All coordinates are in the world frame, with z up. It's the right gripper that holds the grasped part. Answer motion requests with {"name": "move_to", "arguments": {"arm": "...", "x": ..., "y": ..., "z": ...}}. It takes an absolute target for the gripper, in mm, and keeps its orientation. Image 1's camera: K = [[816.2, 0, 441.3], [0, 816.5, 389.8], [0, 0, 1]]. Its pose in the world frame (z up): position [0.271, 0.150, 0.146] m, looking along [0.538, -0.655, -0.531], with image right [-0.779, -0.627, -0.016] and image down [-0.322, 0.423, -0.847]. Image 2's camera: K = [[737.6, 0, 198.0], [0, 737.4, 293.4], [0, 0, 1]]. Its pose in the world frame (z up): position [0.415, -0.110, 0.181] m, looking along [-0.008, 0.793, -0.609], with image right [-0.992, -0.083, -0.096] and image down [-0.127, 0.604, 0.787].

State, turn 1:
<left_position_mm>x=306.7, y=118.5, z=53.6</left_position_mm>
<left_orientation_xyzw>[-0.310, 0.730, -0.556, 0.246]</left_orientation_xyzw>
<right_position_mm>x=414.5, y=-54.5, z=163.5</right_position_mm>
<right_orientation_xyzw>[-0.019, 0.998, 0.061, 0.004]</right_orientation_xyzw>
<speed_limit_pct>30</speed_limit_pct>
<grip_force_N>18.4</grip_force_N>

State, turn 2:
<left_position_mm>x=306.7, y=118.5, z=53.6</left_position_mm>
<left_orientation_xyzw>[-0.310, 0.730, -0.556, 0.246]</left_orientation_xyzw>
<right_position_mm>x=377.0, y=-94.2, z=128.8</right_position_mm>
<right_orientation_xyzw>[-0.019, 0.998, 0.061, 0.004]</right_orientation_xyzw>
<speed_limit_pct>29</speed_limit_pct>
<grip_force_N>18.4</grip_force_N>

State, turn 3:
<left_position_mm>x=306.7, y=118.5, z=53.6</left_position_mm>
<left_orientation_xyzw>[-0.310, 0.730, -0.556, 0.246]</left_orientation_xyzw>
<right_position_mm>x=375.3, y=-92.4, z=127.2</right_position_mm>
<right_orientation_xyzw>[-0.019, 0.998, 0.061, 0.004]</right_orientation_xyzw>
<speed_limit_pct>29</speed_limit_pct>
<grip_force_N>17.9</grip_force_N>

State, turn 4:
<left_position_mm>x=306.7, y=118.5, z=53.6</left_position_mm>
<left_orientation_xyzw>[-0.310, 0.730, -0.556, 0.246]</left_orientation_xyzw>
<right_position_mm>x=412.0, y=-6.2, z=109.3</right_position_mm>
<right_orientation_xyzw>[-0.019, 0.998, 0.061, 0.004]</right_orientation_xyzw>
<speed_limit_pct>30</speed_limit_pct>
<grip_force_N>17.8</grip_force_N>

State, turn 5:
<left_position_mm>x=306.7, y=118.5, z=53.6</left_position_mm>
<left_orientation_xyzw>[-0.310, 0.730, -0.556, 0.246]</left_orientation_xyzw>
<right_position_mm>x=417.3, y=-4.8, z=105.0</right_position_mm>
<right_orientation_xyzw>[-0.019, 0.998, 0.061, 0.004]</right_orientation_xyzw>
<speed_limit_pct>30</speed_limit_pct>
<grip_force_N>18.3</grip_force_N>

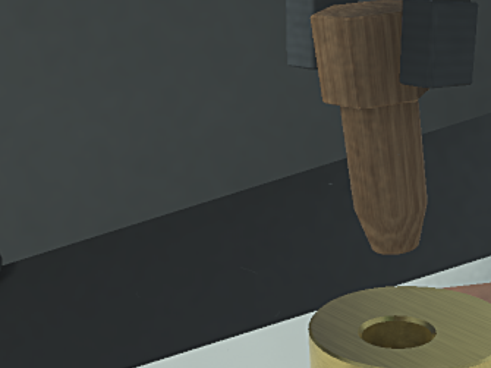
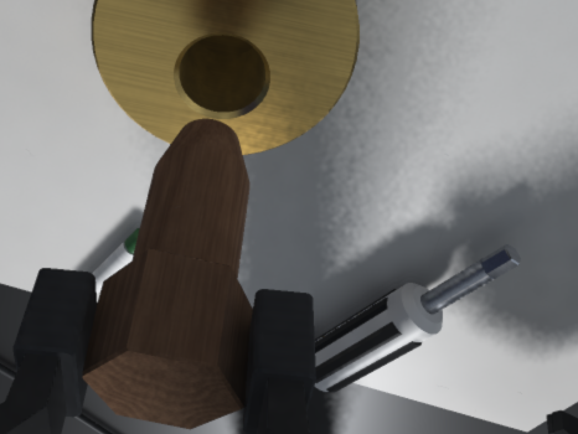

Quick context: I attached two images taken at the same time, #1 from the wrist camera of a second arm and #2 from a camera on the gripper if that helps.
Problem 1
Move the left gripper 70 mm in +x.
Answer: {"name": "move_to", "arguments": {"arm": "left", "x": 376.7, "y": 118.5, "z": 53.6}}
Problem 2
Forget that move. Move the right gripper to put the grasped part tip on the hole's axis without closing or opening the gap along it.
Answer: {"name": "move_to", "arguments": {"arm": "right", "x": 416.1, "y": -4.5, "z": 105.0}}
